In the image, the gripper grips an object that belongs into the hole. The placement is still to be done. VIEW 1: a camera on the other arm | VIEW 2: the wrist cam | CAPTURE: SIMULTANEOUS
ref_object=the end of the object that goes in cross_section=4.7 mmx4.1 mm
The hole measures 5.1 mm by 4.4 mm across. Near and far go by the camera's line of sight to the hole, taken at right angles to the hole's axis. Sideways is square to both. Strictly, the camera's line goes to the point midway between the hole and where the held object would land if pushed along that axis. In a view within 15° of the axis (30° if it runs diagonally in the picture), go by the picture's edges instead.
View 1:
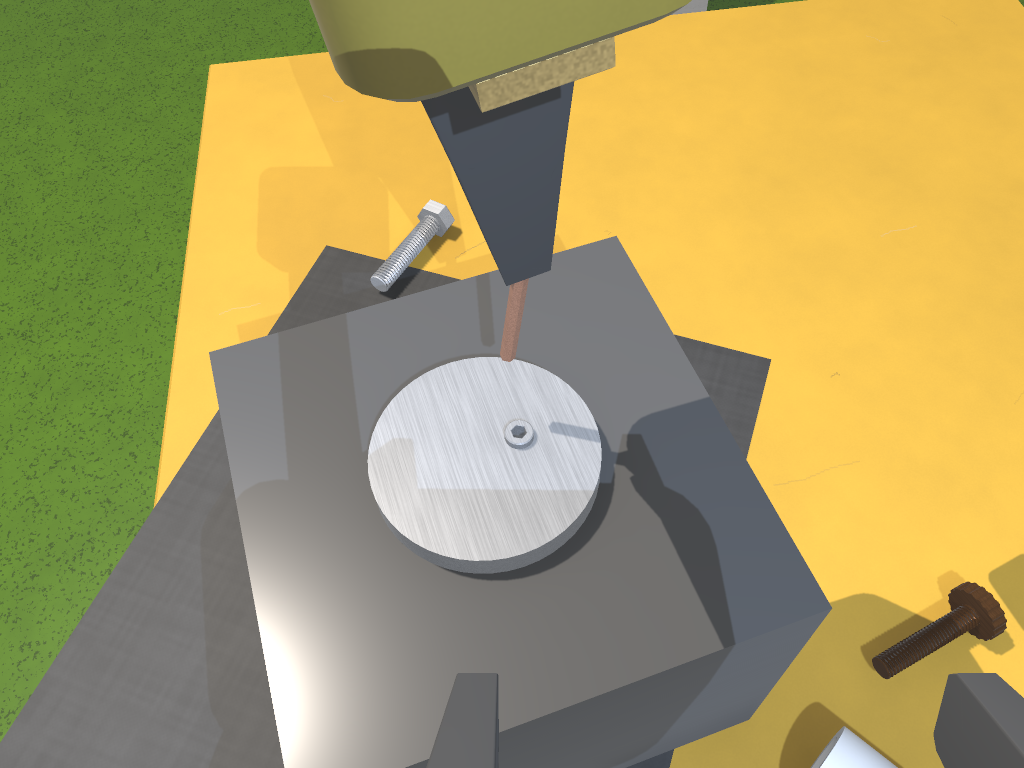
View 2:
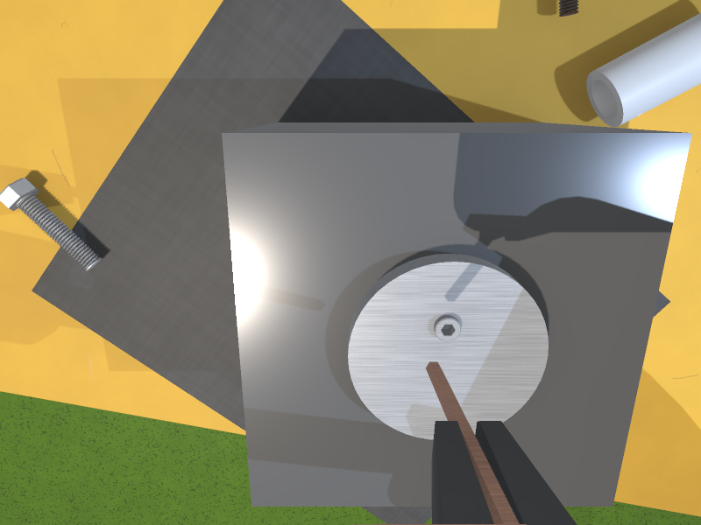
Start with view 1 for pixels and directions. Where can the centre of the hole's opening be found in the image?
(519, 431)
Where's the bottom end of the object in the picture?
(507, 356)
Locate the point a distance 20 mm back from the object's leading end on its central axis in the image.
(514, 311)
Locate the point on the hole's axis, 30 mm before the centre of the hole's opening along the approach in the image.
(515, 377)
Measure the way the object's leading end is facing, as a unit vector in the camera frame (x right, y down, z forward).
[-0.10, 0.60, 0.79]
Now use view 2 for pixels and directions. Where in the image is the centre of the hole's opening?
(448, 330)
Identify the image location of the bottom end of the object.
(433, 367)
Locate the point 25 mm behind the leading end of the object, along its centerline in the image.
(450, 405)
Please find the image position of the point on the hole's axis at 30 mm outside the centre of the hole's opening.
(468, 375)
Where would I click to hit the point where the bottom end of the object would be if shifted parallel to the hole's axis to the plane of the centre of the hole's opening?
(420, 328)
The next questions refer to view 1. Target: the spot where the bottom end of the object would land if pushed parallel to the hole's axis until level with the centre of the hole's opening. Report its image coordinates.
(511, 406)
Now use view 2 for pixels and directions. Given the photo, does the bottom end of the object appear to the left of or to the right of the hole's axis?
Left
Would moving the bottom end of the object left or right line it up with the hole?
Right
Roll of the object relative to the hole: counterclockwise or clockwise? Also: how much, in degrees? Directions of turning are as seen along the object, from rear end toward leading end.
0°
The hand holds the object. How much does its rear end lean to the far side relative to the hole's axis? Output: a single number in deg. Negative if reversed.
-8
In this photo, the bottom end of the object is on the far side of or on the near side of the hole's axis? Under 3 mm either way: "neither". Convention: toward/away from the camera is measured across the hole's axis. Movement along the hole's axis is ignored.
Near side
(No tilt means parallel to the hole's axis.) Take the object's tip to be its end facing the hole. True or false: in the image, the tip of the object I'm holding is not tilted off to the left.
False
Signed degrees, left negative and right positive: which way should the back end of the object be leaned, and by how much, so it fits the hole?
-3°
